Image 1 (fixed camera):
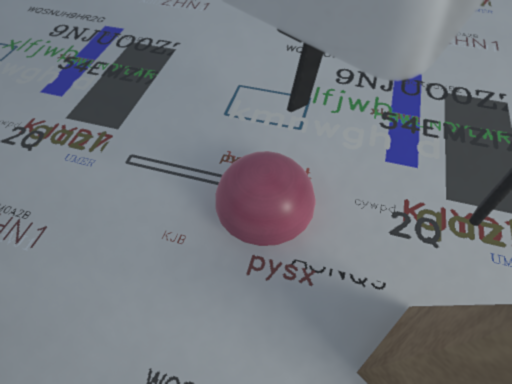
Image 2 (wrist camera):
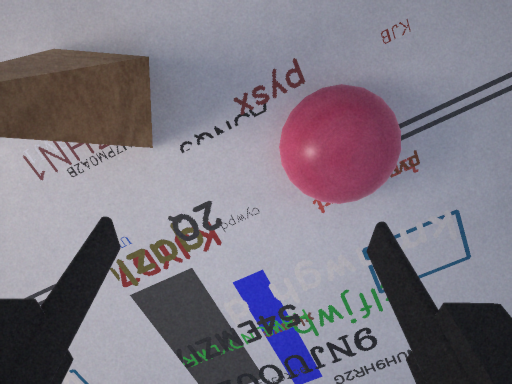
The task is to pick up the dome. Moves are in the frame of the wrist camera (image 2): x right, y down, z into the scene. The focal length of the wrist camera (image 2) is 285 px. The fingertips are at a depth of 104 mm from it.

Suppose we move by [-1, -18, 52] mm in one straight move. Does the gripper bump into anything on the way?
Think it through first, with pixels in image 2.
Path of the gripper's tip: [245, 235] to [246, 187]
Height above the table: 67 mm to 11 mm
After 40 mm, a finger hits the dome at [346, 186].
Answer: Yes
